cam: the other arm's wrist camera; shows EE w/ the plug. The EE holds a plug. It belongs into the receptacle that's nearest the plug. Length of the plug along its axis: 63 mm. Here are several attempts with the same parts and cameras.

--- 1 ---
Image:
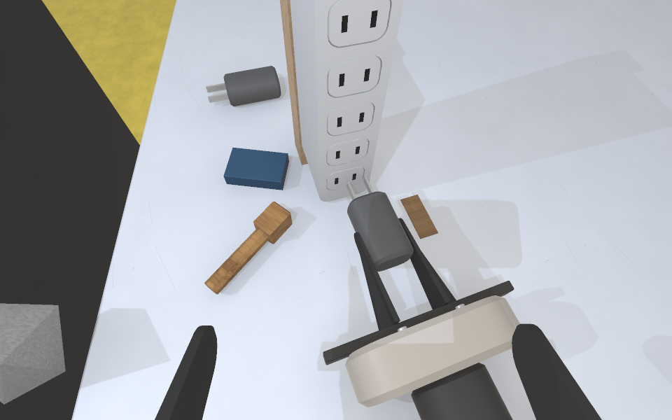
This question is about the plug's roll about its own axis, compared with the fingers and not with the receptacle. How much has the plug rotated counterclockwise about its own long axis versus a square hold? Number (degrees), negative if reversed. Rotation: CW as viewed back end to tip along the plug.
0
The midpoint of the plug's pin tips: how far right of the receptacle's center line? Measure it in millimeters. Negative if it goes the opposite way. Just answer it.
6.3
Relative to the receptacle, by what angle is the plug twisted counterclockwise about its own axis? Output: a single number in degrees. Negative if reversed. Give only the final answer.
0
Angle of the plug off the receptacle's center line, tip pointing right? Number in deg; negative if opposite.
-2
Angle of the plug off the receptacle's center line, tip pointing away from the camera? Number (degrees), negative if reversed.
-2
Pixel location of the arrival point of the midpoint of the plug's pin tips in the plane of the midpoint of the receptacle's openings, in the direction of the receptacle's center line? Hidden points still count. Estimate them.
[355, 179]
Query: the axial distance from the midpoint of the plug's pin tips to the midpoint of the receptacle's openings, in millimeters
1.3 mm

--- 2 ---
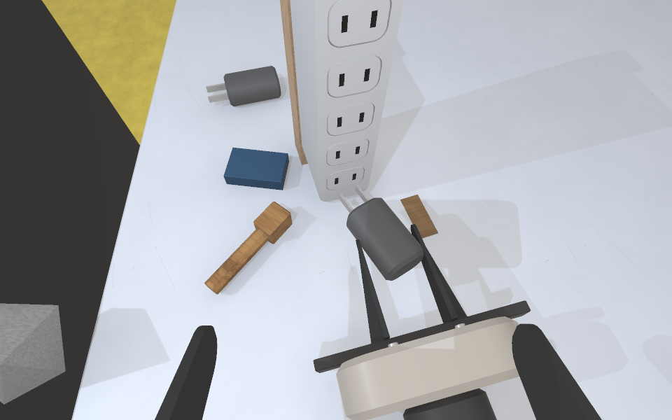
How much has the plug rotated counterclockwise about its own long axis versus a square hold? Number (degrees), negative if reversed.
-7
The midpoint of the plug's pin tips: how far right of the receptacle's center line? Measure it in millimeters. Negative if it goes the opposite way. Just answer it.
-1.4
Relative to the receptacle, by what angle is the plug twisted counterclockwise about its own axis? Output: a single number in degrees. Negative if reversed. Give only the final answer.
1
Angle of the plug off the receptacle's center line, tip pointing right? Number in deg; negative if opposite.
-15
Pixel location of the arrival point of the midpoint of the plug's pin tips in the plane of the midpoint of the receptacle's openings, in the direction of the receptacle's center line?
[342, 177]
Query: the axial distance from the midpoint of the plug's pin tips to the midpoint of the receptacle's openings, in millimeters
11.4 mm
